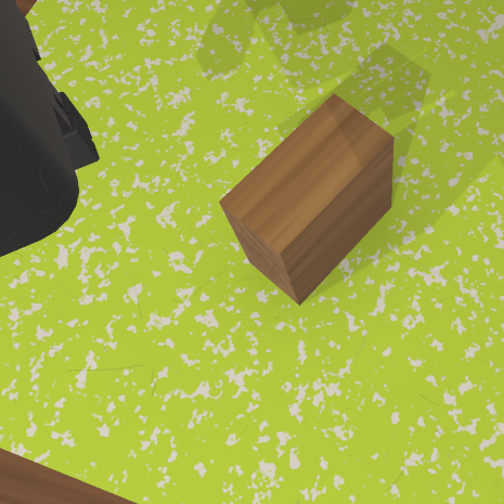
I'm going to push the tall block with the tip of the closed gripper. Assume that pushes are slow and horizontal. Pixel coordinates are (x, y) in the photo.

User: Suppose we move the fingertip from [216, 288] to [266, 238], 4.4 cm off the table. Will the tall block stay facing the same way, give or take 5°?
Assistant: Yes
